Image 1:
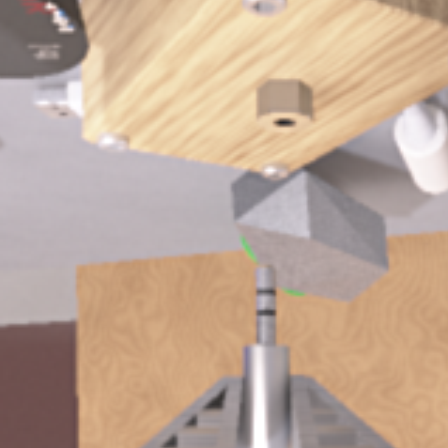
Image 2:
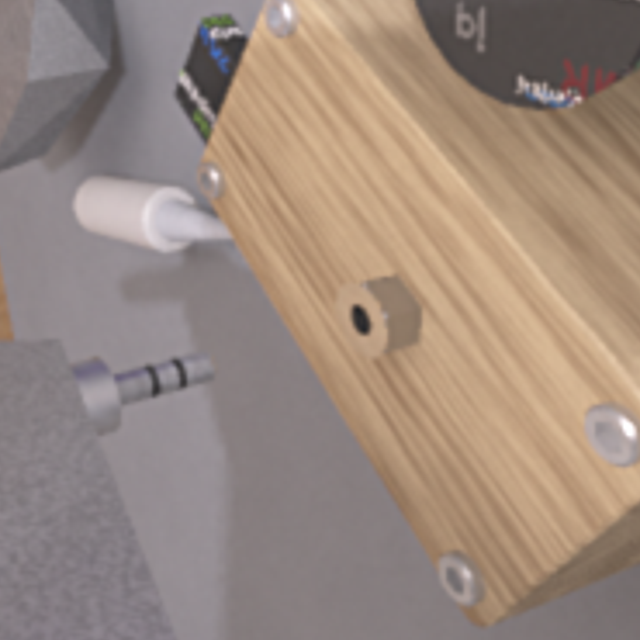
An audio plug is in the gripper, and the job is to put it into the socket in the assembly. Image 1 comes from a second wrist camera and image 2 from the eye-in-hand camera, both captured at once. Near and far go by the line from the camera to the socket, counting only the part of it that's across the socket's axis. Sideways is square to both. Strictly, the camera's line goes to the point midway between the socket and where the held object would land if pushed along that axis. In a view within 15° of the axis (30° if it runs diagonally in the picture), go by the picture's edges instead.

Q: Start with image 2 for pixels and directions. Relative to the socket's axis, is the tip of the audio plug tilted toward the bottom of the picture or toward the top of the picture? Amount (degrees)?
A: 0°
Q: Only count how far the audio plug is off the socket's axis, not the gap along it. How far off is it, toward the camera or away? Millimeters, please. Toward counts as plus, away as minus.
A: +6.7 mm
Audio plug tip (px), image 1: (265, 266)
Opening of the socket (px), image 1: (285, 122)
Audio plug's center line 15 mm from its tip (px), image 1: (266, 352)
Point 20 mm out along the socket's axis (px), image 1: (286, 234)
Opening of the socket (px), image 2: (361, 320)
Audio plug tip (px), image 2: (210, 364)
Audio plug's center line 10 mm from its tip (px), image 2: (135, 385)
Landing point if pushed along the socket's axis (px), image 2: (392, 315)
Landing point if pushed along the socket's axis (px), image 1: (263, 110)
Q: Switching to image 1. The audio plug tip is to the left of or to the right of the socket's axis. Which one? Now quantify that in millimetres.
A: Left, 3.7 mm
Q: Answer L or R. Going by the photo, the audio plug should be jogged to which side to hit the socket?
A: R
